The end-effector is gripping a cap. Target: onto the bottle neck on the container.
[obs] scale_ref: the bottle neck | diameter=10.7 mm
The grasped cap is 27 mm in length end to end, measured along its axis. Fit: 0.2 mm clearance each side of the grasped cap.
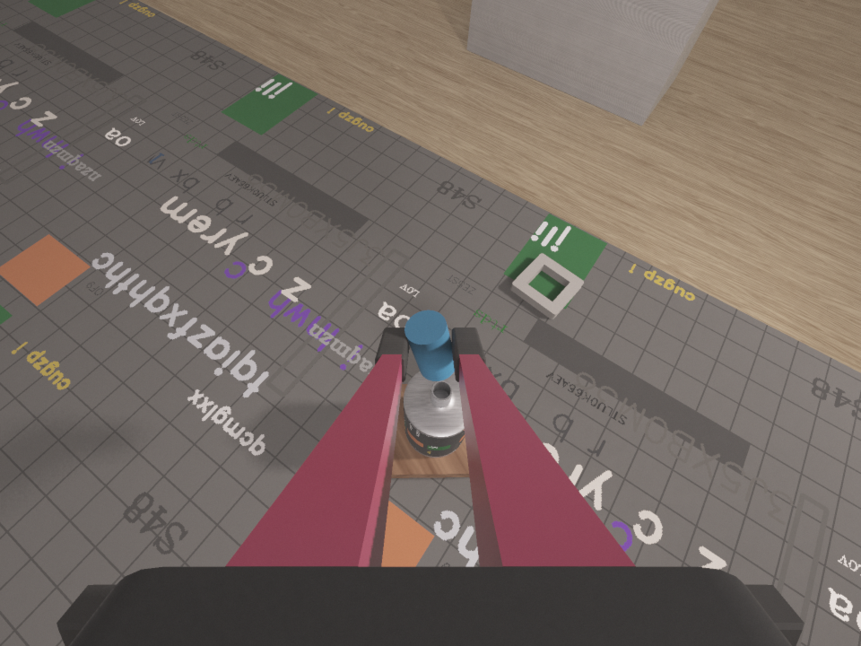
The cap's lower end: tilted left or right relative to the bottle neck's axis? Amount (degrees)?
right, 14°
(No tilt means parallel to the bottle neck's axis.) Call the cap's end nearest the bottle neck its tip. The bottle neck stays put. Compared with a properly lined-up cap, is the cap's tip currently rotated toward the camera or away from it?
The tip is rotated 7° toward the camera.
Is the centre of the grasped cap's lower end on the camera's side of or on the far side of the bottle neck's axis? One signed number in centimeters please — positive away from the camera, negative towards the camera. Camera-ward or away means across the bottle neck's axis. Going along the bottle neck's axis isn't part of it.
-0.2
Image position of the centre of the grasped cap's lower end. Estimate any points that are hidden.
[437, 365]
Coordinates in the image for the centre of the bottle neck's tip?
[442, 390]
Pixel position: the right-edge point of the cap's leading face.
[456, 365]
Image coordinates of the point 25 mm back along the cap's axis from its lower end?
[426, 330]
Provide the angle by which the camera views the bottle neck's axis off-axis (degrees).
20°
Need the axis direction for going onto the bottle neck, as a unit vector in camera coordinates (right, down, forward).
[-0.04, 0.47, 0.88]
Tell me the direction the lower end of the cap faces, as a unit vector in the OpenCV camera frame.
[0.18, 0.59, 0.78]
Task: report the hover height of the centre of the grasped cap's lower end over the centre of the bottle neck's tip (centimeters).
3.6 cm
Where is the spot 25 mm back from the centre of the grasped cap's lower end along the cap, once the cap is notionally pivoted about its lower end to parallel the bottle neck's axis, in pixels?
[441, 338]
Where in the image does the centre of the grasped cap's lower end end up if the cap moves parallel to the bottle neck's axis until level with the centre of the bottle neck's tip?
[434, 393]
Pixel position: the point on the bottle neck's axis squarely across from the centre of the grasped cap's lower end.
[447, 361]
